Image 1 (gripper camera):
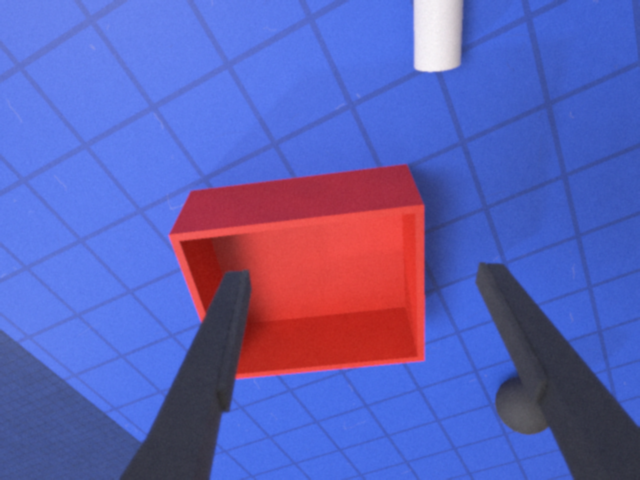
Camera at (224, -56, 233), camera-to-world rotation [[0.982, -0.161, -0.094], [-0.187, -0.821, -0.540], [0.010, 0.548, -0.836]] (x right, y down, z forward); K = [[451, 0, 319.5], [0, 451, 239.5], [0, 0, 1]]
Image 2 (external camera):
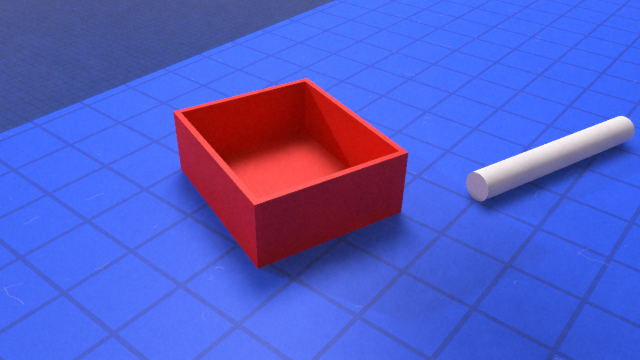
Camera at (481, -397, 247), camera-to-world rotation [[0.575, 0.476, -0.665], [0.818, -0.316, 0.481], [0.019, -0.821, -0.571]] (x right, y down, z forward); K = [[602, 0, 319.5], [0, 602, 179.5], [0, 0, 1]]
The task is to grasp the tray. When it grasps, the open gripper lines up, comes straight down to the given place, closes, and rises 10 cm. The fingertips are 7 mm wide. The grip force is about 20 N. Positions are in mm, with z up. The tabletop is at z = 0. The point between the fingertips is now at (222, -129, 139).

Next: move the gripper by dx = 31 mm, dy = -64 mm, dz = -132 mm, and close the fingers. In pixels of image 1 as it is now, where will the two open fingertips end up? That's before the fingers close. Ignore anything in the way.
(359, 214) and (461, 211)

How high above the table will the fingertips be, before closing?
7 mm

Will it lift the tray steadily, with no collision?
Yes

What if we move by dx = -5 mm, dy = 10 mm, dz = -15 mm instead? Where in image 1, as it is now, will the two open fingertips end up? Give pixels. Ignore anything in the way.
(231, 221) and (442, 214)

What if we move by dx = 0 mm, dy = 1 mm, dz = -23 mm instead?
(258, 228) and (453, 221)

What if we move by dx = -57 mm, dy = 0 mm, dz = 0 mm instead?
(50, 310) and (265, 304)

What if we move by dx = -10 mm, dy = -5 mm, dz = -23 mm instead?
(234, 251) and (422, 245)
